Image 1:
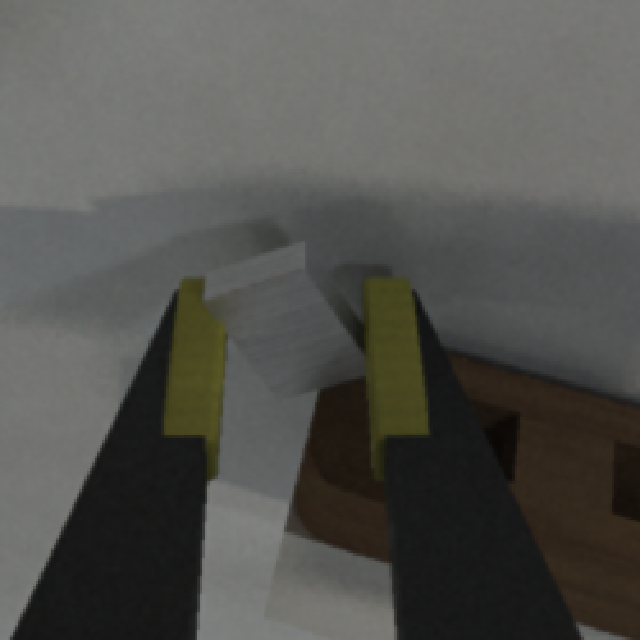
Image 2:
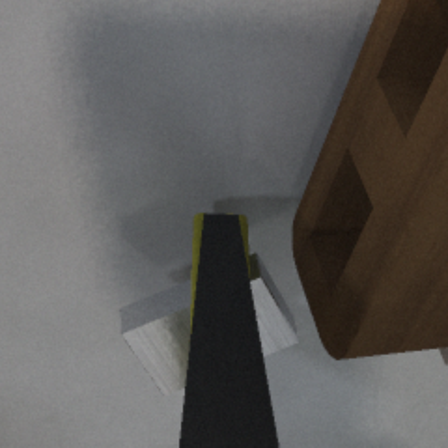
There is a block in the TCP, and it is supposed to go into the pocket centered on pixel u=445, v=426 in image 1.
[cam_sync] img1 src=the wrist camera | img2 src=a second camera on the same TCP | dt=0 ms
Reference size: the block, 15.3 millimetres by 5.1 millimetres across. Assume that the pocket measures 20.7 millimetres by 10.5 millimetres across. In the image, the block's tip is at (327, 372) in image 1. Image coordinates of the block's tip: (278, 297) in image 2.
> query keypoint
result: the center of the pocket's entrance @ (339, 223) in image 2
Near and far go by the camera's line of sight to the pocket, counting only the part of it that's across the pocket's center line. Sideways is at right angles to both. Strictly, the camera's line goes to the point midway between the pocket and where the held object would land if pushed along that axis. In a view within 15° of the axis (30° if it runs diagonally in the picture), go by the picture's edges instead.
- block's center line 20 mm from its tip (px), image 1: (264, 285)
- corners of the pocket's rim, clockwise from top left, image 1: (382, 372), (520, 412), (513, 484), (368, 440)
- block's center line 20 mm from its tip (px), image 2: (159, 345)
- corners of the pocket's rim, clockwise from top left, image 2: (347, 146), (373, 207), (331, 297), (309, 236)
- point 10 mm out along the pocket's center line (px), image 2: (273, 227)
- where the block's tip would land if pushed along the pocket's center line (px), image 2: (305, 294)
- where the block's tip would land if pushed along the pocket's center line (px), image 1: (324, 387)
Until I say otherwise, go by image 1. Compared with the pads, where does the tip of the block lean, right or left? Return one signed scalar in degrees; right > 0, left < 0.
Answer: 26
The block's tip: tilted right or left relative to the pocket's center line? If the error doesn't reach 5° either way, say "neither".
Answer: right
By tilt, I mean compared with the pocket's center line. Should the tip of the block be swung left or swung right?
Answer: It should be swung left.
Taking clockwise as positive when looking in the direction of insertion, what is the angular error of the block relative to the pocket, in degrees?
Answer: -14°
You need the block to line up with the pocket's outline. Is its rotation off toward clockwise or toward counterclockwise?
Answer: It's off toward counterclockwise.
